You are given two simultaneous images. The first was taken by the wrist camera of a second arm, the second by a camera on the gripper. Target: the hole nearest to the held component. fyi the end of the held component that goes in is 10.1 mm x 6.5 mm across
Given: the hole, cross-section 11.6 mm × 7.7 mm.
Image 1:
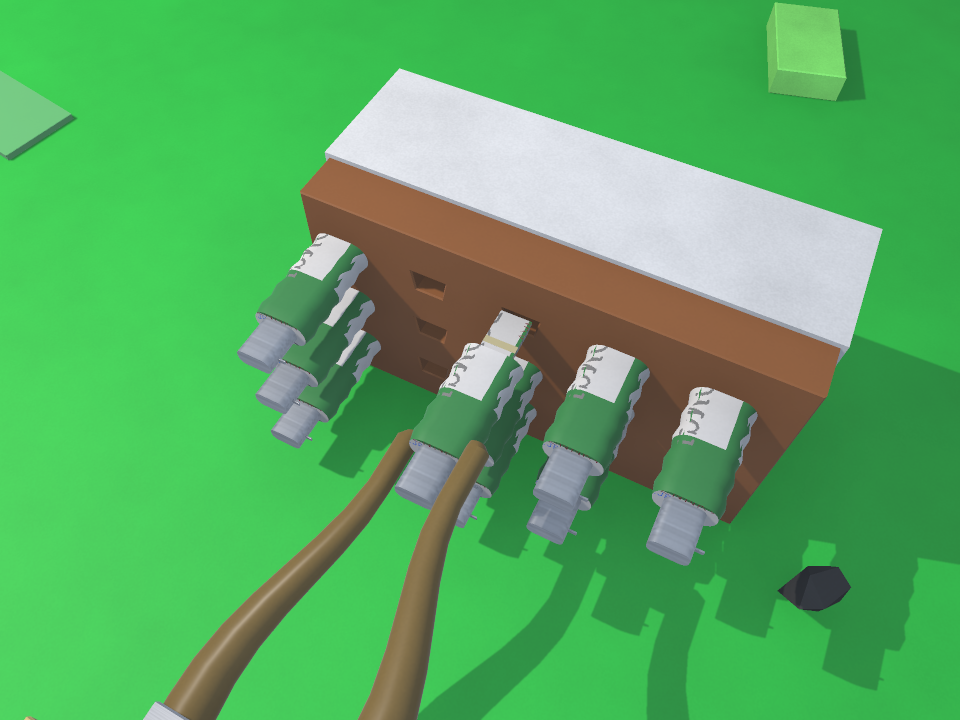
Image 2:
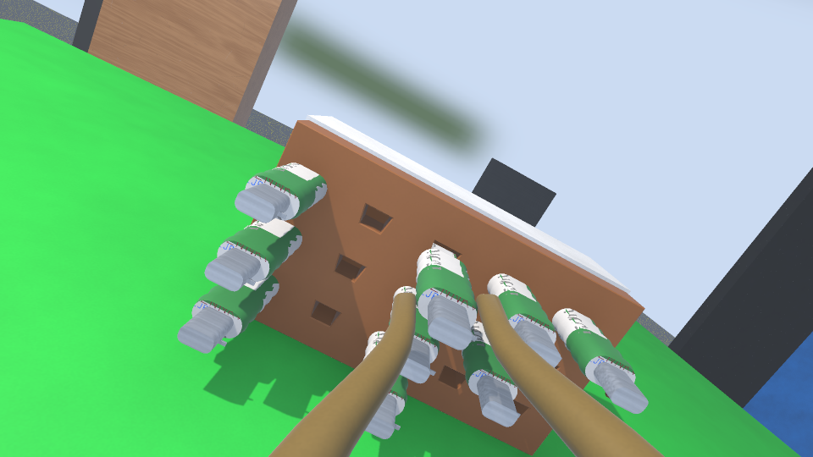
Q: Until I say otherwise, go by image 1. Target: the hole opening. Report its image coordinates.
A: (520, 323)
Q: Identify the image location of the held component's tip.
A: (516, 322)
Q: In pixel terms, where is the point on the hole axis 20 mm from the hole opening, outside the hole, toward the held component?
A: (490, 374)
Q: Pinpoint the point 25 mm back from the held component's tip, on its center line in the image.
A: (479, 386)
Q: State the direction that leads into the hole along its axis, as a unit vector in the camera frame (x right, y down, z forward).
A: [0.45, -0.74, 0.50]
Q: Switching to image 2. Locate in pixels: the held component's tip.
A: (440, 255)
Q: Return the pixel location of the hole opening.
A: (443, 256)
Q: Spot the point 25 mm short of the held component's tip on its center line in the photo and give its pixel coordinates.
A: (443, 278)
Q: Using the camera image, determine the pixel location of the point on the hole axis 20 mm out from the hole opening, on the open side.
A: (445, 274)
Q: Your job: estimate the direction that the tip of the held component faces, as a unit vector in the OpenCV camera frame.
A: [0.04, -0.25, 0.97]
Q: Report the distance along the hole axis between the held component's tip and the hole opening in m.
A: 0.000 m
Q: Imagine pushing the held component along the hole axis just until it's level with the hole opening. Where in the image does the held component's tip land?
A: (440, 255)
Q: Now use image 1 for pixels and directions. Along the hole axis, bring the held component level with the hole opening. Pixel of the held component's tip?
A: (516, 322)
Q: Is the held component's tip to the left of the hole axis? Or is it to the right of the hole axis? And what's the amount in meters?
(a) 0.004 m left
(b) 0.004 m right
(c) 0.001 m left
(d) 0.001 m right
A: c
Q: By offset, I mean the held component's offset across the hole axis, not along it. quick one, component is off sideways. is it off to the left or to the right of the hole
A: to the left
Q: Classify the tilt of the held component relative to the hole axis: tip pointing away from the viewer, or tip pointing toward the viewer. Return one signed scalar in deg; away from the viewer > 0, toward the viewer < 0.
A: 0
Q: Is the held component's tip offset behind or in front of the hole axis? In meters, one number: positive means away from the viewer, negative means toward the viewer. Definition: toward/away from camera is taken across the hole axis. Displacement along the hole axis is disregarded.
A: 0.000
